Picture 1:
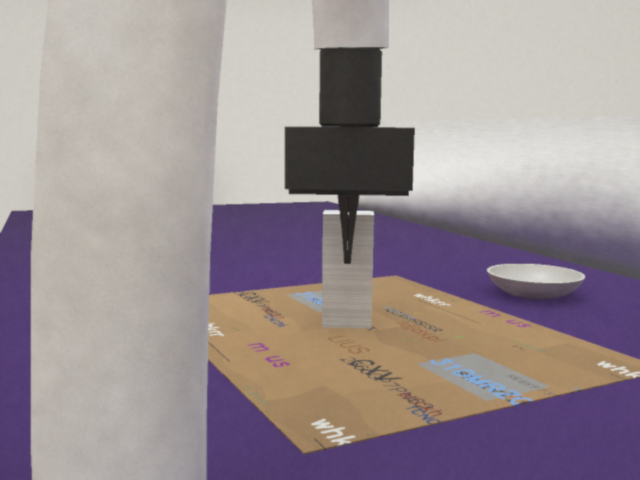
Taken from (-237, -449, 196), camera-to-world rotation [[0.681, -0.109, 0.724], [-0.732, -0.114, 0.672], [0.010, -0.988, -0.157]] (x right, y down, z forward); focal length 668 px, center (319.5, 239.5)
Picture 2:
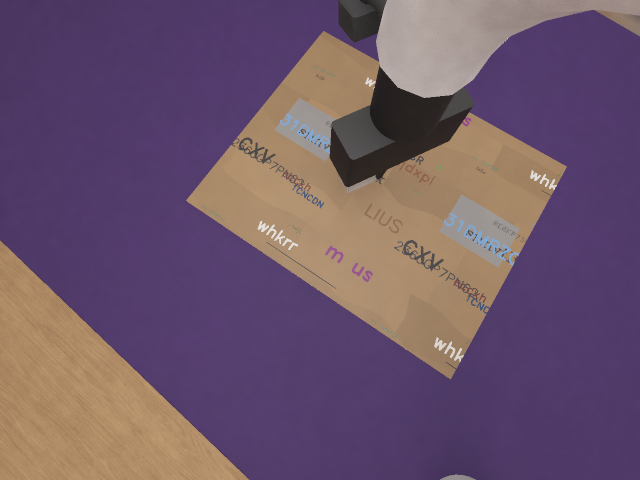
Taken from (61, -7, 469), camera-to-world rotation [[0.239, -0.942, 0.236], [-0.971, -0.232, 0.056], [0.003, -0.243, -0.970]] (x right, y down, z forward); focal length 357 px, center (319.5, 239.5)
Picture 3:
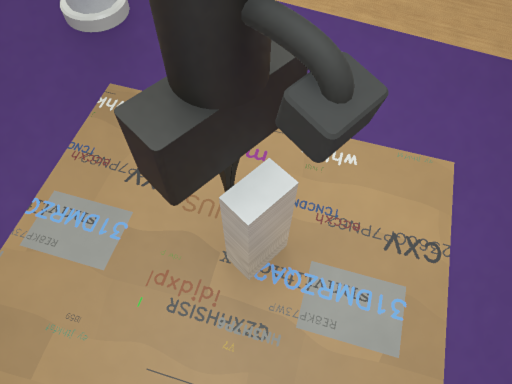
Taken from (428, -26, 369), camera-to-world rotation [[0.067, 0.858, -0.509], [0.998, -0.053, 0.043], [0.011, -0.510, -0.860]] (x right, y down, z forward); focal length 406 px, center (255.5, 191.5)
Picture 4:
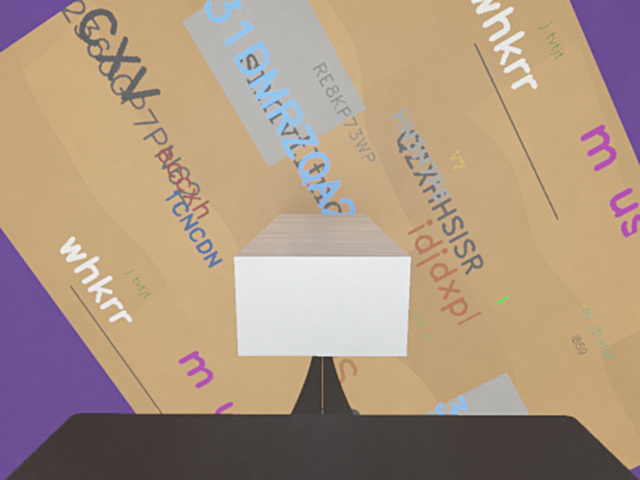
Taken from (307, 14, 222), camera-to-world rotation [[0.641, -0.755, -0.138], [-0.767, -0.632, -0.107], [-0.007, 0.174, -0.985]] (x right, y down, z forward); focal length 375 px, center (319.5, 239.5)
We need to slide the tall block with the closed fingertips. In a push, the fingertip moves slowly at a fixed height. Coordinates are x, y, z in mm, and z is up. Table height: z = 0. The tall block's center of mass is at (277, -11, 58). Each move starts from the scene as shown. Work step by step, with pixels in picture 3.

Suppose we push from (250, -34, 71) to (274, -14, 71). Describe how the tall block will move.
Center of mass: (258, 225)
Path: (229, 191) to (254, 215)
The push is 71 mm up, and the edge of the base is 15 mm past the center of mass.
Tipping takes table friction over about 0.2, and most tables have more.
Answer: It starts to tip over.

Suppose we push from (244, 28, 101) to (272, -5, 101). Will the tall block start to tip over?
Center of mass: (258, 225)
Path: (304, 162) to (266, 194)
The push is 101 mm up, and the edge of the base is 25 mm past the center of mass.
Tipping takes table friction over about 0.2, and most tables have more.
Answer: Yes
